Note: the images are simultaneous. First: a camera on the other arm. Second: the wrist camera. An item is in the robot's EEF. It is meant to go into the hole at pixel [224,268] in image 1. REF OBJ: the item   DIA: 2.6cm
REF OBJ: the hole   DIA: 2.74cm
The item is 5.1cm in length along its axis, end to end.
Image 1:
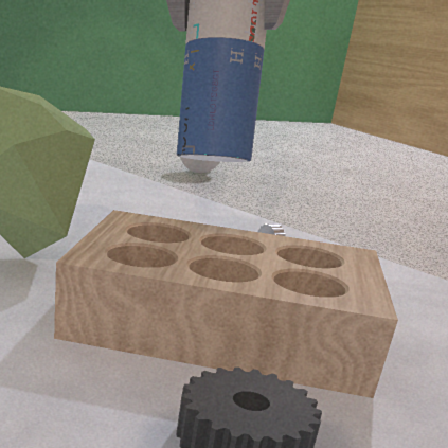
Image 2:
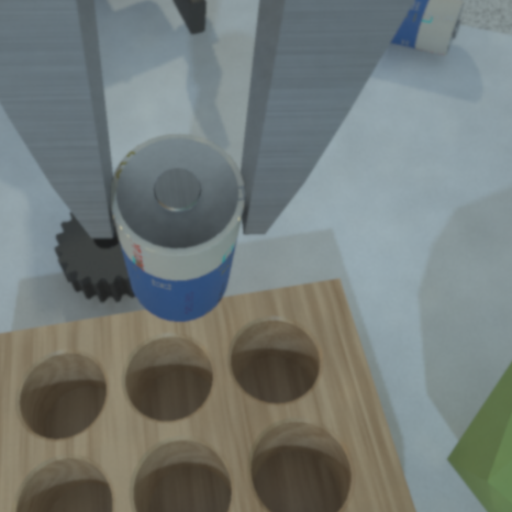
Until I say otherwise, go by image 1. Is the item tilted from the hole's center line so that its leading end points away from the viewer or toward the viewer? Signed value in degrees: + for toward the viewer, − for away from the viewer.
14
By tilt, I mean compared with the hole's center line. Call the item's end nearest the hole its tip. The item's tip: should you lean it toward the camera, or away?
away
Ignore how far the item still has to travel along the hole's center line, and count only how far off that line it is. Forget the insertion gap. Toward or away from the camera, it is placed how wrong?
Too much toward the camera
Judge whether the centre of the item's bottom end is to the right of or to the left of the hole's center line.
Left
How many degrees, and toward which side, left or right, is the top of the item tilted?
3 degrees, left
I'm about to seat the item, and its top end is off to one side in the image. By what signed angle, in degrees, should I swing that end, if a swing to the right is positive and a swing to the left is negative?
3°
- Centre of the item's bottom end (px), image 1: (213,158)
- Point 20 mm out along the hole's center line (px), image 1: (232,217)
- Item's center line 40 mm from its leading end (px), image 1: (226,31)
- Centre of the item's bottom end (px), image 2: (179,274)
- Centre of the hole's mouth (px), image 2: (168,376)
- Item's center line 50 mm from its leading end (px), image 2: (177,191)
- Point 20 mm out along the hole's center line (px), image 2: (160,348)
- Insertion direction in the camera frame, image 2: [0.10, 0.60, 0.80]
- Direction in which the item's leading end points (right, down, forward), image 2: [0.00, 0.40, 0.92]
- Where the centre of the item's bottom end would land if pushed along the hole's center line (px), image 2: (193,342)
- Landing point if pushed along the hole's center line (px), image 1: (197,272)
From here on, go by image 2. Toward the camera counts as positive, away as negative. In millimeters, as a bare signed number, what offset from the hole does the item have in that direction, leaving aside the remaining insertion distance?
-8.7
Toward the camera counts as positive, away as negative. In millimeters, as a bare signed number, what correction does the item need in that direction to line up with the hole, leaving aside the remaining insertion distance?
8.7
